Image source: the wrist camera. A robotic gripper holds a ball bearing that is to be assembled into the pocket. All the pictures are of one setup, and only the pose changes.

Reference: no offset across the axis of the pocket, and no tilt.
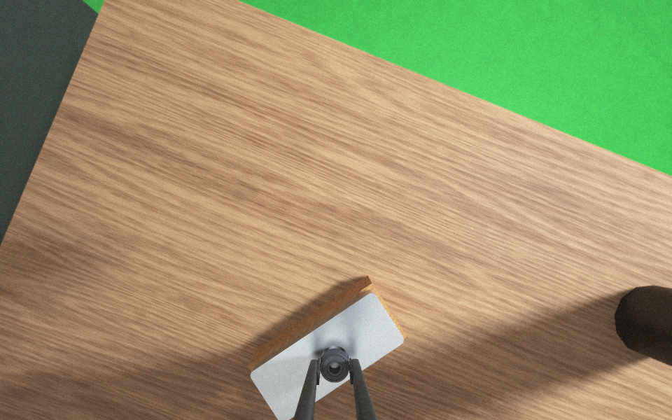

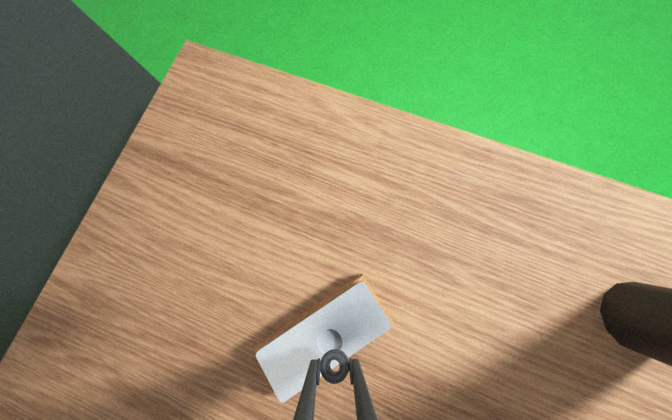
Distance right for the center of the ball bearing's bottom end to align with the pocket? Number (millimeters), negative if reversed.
-8
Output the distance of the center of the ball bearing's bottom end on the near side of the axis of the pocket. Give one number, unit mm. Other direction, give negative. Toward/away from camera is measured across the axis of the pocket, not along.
-6
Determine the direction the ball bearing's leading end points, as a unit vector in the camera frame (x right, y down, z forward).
[0.14, 0.42, 0.90]

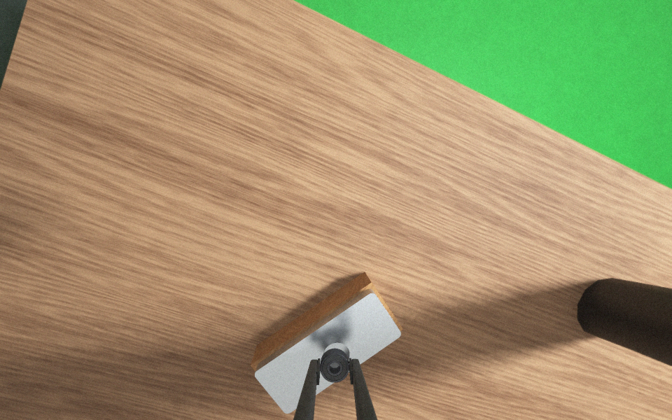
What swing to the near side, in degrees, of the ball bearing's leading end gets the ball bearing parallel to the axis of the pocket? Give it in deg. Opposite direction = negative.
7.5
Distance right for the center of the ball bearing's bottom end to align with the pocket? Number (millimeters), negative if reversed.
2
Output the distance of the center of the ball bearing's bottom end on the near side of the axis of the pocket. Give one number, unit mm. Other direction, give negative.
4
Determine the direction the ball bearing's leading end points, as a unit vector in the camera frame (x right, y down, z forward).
[-0.01, 0.01, 1.00]

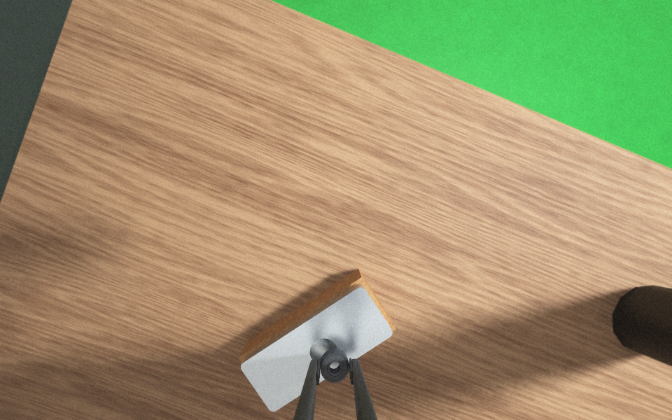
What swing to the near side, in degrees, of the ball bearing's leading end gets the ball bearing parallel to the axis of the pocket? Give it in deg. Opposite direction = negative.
7.1
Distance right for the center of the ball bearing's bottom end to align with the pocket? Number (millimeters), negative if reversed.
-8
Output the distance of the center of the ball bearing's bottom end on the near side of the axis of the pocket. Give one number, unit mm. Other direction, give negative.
-4
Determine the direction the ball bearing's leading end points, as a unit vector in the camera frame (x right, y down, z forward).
[-0.14, 0.08, 0.99]

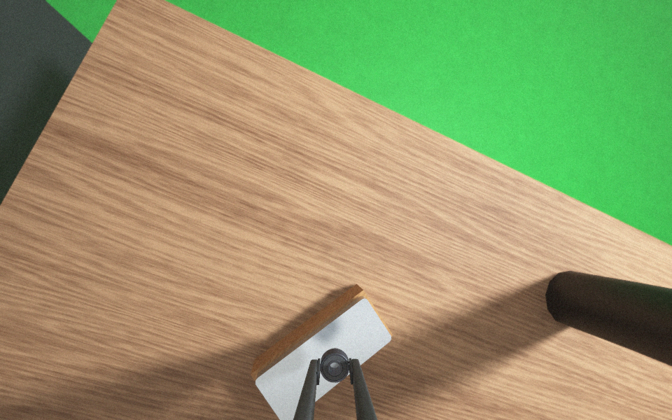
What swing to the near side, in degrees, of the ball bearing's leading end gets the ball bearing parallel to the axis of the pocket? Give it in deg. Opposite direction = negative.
-0.1
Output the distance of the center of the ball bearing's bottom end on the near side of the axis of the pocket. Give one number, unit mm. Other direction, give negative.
13
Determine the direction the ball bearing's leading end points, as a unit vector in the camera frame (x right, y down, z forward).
[-0.01, 0.01, 1.00]

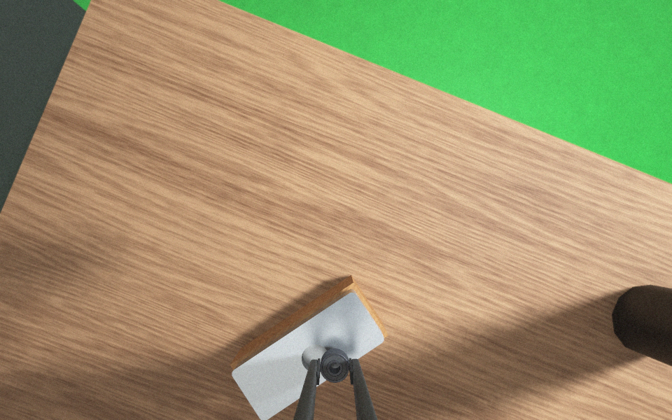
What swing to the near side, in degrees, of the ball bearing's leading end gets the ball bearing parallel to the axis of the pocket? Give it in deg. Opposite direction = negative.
0.8
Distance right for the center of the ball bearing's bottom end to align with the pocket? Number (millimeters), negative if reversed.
-15
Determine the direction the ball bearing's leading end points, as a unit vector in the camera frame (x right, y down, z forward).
[0.03, 0.03, 1.00]

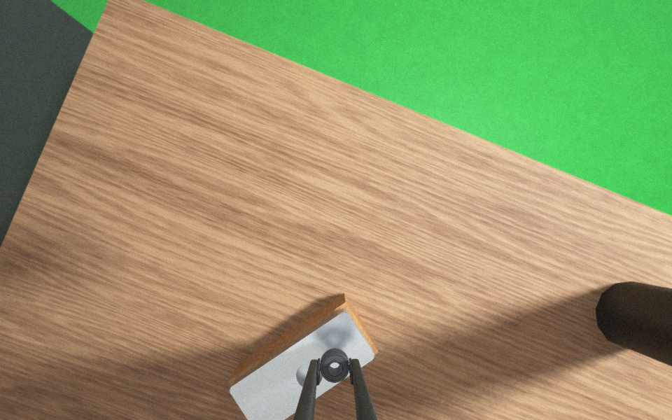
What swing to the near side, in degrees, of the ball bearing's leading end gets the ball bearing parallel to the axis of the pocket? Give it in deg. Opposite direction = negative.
0.4
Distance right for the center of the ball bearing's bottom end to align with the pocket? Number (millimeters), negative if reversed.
-19
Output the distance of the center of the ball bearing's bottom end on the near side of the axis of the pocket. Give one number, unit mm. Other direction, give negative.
20
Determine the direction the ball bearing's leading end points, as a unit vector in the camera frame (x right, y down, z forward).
[-0.03, 0.03, 1.00]

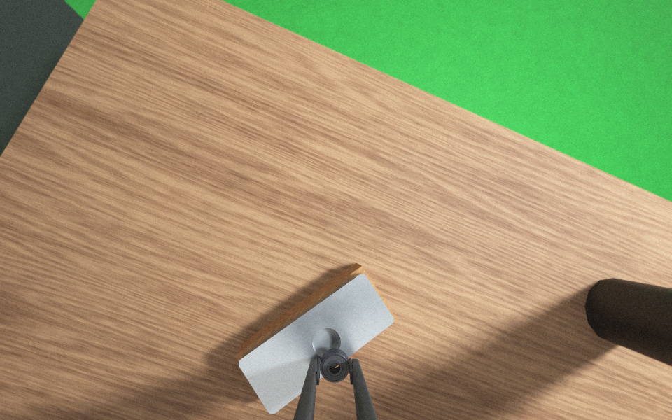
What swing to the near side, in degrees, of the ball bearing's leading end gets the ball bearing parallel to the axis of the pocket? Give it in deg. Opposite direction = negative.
-4.0
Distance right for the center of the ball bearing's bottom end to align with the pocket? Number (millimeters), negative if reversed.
-3
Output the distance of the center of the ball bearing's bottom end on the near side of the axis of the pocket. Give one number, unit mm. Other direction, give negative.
-14
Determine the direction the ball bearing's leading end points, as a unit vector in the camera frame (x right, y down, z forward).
[-0.01, 0.01, 1.00]
